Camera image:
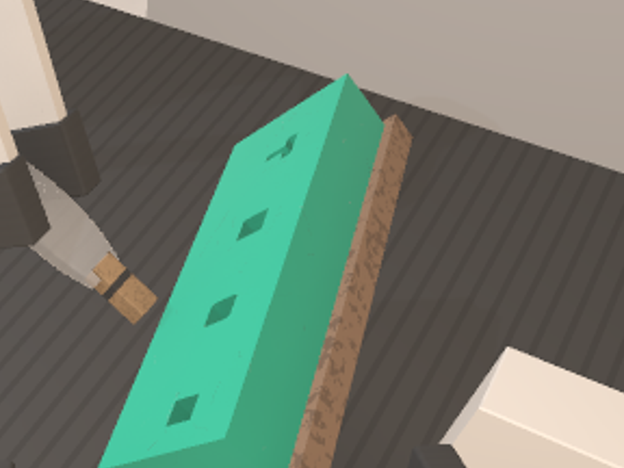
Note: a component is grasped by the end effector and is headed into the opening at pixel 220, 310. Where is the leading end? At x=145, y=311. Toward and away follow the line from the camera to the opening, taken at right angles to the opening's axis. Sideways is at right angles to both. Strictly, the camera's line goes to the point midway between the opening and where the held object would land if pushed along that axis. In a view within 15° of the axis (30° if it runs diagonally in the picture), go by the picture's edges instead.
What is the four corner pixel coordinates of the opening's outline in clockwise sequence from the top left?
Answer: x=212, y=303, x=237, y=292, x=228, y=316, x=203, y=327
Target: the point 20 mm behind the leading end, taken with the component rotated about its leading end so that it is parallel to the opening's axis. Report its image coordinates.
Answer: x=87, y=255
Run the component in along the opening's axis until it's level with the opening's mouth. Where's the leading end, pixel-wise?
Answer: x=162, y=327
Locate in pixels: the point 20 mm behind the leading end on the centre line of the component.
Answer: x=84, y=254
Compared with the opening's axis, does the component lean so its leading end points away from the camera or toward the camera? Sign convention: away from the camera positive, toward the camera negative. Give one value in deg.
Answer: -19
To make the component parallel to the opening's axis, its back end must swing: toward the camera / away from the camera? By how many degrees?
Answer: toward, 19°
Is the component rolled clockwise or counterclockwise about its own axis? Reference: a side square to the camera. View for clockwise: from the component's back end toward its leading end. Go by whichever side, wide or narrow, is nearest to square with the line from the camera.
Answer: counterclockwise
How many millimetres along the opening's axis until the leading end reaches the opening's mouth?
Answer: 6.2 mm
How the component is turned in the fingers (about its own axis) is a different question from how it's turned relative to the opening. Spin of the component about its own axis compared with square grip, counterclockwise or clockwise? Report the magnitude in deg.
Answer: Unclear from this view: probably between 33° clockwise and 4° counterclockwise. A closer look or another angle would help.
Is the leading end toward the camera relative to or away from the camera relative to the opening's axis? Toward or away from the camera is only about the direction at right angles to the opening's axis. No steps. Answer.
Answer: away
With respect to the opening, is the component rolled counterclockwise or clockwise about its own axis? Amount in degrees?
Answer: Unclear from this view: probably between 18° clockwise and 19° counterclockwise. A closer look or another angle would help.
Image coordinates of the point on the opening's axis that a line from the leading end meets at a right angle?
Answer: x=202, y=292
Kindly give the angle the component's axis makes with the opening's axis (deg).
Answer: 19°
